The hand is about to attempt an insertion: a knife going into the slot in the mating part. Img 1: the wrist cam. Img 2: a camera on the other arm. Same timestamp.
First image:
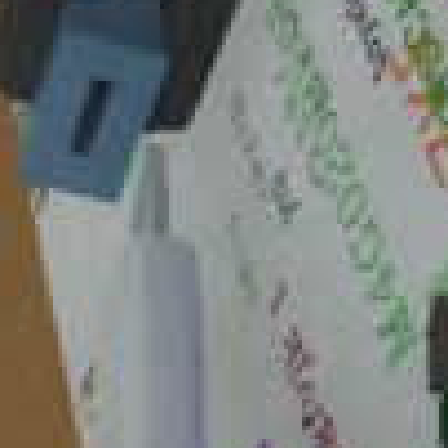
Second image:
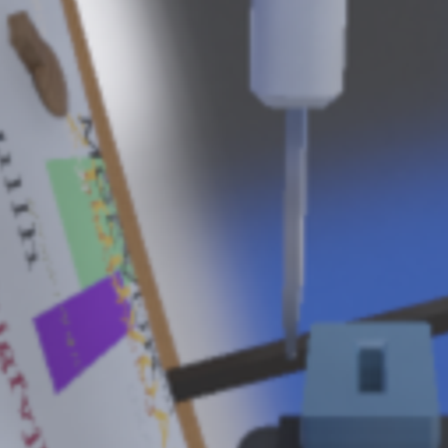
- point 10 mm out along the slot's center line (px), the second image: (370, 302)
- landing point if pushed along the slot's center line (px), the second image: (292, 354)
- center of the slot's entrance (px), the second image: (370, 365)
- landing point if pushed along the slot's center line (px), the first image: (148, 154)
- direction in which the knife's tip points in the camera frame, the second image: [-0.05, 0.90, 0.43]
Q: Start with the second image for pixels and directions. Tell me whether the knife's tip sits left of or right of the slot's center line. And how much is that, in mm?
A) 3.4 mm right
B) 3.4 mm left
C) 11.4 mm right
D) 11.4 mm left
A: D
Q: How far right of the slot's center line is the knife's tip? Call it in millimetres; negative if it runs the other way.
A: -11.4
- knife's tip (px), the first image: (148, 155)
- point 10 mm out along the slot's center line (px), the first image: (91, 150)
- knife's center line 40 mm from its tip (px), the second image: (298, 86)
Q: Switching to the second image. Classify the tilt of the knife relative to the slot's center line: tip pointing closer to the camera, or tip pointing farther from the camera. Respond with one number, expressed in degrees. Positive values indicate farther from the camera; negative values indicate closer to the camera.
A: 0
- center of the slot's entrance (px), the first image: (91, 120)
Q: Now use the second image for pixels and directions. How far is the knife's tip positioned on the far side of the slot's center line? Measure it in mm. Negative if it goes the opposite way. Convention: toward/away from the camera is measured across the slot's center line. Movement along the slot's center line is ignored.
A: +4.1
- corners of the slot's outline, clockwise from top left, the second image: (359, 342), (381, 342), (382, 390), (358, 390)
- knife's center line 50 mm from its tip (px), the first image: (147, 328)
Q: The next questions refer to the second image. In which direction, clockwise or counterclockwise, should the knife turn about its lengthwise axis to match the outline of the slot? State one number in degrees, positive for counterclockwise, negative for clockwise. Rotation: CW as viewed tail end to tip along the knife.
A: -1
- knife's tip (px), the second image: (291, 353)
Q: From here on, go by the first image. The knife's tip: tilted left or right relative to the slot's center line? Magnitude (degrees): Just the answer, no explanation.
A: right, 3 deg
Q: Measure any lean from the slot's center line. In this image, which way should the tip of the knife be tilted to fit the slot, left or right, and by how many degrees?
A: Left, 3 degrees
